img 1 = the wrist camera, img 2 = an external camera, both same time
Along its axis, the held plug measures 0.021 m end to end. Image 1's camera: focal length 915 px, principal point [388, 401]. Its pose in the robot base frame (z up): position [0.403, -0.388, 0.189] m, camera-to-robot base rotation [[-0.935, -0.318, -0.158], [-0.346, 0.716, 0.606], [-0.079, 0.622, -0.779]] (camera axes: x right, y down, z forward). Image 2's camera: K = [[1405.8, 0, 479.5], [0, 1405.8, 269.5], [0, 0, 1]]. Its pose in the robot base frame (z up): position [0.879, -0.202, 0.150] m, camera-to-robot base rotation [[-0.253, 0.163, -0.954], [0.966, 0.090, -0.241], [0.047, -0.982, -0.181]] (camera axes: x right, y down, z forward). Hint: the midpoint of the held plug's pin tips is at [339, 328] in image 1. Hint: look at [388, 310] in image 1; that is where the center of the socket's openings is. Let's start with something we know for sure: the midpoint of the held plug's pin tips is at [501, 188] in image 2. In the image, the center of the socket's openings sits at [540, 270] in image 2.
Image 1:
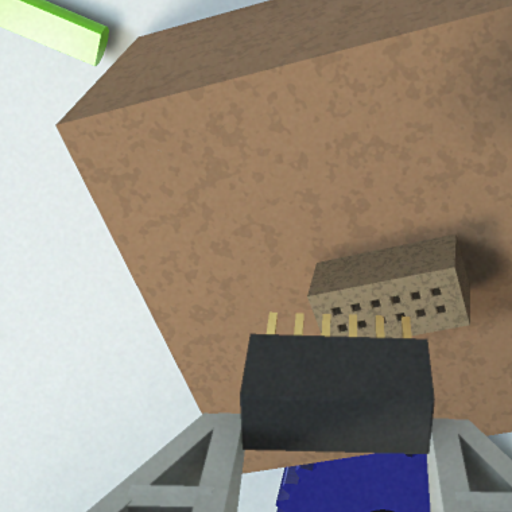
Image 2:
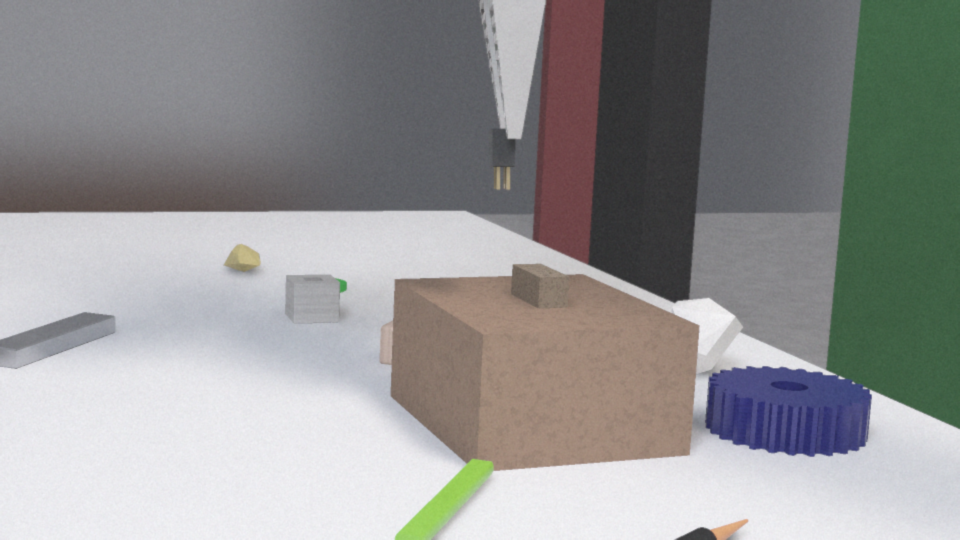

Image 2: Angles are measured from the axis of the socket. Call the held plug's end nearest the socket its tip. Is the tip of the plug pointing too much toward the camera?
Yes
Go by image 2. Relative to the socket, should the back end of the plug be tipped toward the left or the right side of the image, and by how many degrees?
Toward the right side, 3 degrees
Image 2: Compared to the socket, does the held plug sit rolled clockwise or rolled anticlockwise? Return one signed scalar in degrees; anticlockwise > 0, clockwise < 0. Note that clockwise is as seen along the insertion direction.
-19
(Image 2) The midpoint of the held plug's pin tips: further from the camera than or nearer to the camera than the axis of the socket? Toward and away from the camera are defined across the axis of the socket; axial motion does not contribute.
nearer
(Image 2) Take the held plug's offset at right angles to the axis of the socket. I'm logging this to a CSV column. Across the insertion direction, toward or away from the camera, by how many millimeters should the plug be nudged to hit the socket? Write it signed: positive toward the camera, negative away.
-6
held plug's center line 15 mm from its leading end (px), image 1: [337, 395]
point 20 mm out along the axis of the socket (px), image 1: [378, 382]
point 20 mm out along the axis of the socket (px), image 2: [543, 216]
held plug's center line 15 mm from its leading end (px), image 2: [501, 146]
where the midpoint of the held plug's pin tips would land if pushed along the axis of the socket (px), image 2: [497, 271]
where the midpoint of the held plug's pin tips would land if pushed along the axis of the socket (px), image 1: [362, 223]
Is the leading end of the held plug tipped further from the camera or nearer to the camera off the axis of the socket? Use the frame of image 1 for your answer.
further
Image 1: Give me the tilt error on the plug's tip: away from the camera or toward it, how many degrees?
Away from the camera, 3°
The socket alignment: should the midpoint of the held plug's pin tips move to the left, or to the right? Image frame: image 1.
right
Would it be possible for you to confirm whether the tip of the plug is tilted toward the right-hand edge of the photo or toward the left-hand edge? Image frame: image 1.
It is tilted toward the left-hand edge.
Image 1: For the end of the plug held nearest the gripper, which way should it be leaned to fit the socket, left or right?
left
